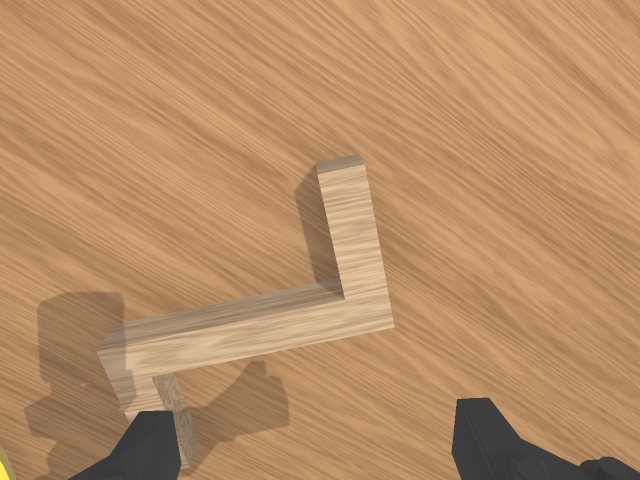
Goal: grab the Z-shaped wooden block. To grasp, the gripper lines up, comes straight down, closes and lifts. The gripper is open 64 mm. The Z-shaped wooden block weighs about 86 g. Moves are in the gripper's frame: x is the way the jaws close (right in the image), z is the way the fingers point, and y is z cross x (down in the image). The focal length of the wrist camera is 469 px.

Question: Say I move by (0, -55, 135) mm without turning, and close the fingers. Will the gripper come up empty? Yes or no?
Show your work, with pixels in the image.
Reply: Open fingertips: (235, 119) and (375, 116)
Their height above the table: 6 mm
Way in: clear.
Between the pads: nothing. They close 10 mm to the side of it.
Answer: Yes

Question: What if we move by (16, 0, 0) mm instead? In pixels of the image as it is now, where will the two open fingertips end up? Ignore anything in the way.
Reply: (246, 434) and (521, 423)

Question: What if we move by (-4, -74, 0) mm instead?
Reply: (93, 102) and (462, 92)

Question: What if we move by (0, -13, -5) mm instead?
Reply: (162, 405) and (465, 393)

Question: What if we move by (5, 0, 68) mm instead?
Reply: (236, 297) and (411, 291)

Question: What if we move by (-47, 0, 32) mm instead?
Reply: (41, 361) and (261, 353)
